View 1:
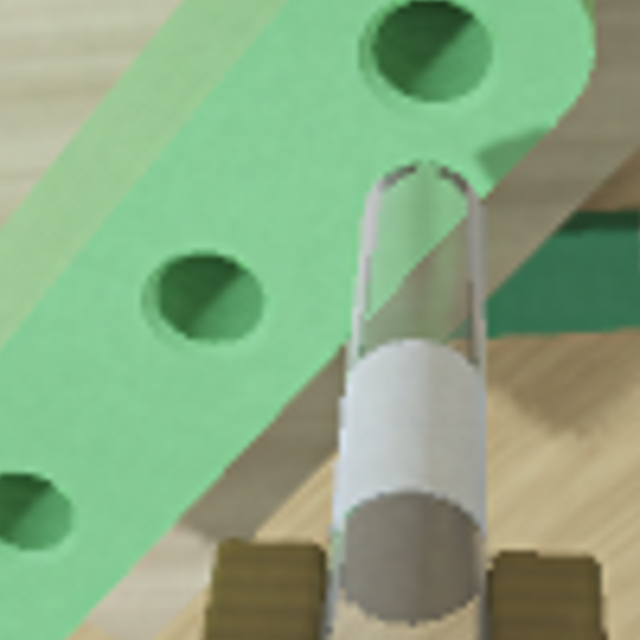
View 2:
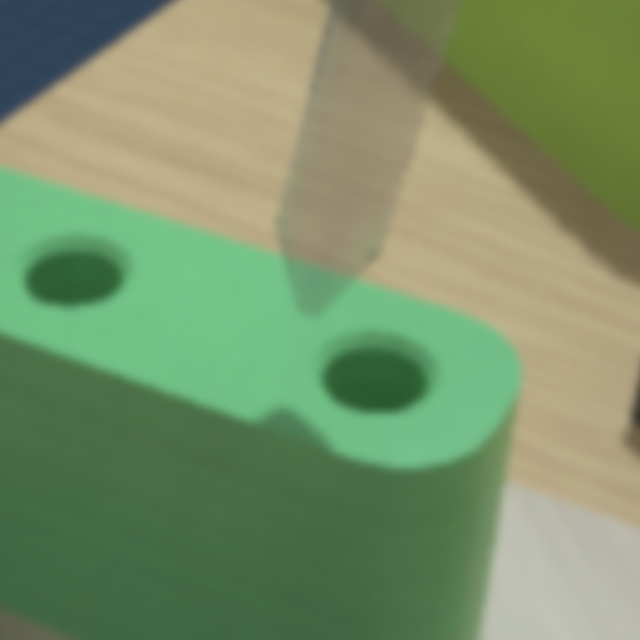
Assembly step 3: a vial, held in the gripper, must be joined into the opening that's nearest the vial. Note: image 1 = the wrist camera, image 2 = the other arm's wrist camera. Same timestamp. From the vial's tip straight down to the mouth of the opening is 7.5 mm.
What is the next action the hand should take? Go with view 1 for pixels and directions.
Swing the vial's rear end 2° left and 10° farther from the camera, pivoting on its leading end. Shift the vial 0.9 mm left and 6.1 mm closer to the camera. Then slide it straight in.
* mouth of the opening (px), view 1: [431, 57]
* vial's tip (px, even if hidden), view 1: [425, 177]
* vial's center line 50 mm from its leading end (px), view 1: [410, 513]
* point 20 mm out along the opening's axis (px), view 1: [408, 197]
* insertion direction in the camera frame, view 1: [0.06, -0.66, 0.75]
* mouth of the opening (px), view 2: [375, 371]
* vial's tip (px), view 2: [308, 308]
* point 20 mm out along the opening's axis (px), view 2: [392, 171]
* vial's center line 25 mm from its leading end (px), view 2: [384, 42]
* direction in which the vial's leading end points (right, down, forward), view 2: [-0.19, 0.71, 0.68]
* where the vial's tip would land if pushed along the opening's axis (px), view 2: [305, 379]
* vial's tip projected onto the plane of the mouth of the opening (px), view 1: [432, 126]
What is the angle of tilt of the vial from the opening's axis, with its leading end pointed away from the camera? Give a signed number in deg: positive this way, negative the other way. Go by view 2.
1
